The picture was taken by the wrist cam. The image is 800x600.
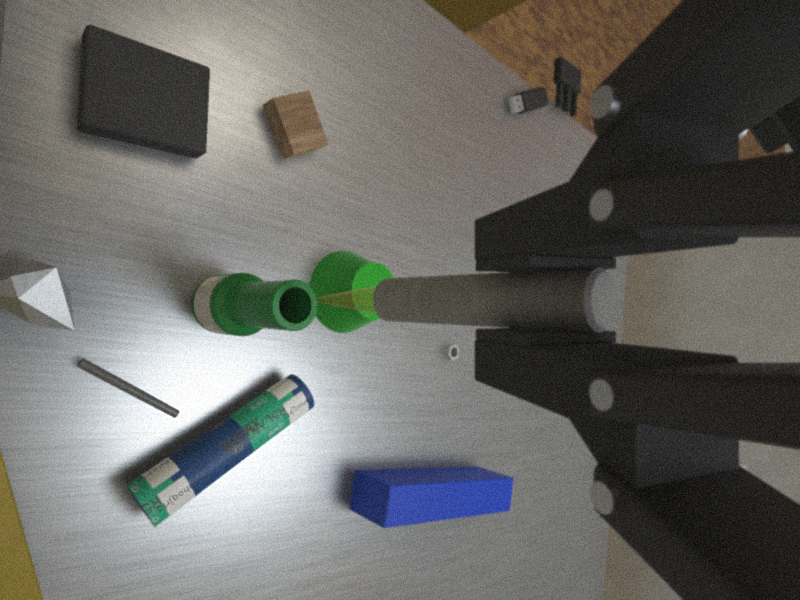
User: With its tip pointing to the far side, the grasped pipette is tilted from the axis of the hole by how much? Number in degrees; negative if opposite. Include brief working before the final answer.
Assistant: If it were straight, the grasped pipette would be seen about 32° from end-on
It's seen about 32° from end-on
Its rear end leans 32 - 32 = 0°
So: 0

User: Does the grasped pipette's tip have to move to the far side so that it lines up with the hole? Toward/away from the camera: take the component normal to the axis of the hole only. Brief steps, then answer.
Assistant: Tip at (318, 299), hole at (295, 305)
Gap along the axis ≈ 9.8 mm
Pushed straight in, it lands at (304, 299)
Its miss has a component of 8.5 px to the far side
Scale that way ≈ 2.37 px/mm
Offset = 8.5 / 2.37 = 3.6 mm
So: no

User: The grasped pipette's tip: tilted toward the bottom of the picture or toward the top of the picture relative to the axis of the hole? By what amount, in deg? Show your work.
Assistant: Tip at (318, 299)
50 mm back along its center line: (413, 299)
If it were straight, that would be at (413, 299)
The difference has a component of 0.2 px toward the bottom of the picture
At about 3.52 px/mm, that's 0.2 / 3.52 = 0.1 mm
Its rear end leans asin(0.1 / 50) = 0° that way
So: 0°

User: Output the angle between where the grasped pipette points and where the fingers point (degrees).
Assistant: 19°

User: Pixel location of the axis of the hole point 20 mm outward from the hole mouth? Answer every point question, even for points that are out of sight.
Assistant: (325, 305)

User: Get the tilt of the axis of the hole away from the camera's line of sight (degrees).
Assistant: 30°

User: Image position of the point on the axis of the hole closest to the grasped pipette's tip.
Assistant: (309, 305)
